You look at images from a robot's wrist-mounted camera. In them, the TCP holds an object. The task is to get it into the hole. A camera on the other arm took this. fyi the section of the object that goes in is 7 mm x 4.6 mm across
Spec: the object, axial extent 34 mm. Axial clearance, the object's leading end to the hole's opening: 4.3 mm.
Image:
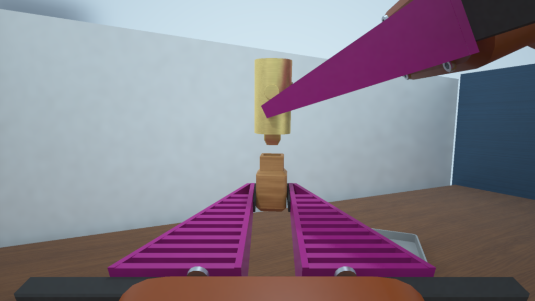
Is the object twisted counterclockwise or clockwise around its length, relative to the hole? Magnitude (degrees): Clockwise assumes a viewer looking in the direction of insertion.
Can't tell exactly from this view: somewhere between 13° clockwise and 16° counterclockwise. A closer look or another angle would help.

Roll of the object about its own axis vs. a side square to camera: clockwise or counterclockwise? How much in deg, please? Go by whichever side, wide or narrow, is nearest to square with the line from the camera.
Can't tell exactly from this view: probably between 20° clockwise and 9° counterclockwise. A closer look or another angle would help.

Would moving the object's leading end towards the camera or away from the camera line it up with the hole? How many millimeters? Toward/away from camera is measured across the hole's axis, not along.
Unclear from this view: somewhere between 7.0 mm towards and 3.0 mm away. A closer look or another angle would help.

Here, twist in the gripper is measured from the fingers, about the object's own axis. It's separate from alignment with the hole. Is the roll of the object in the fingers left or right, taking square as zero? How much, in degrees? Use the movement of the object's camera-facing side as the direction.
Unclear from this view: probably between 9° left and 20° right. I'd look again from closer, or from another side.

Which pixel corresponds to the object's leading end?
[272, 144]

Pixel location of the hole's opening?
[272, 154]

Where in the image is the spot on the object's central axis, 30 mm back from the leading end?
[273, 71]

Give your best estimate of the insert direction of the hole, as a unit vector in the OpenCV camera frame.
[-0.01, 0.98, 0.17]

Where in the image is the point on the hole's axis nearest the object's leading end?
[272, 144]

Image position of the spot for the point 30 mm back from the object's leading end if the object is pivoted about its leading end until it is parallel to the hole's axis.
[273, 71]

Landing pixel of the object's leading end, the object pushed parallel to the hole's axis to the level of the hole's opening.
[272, 154]
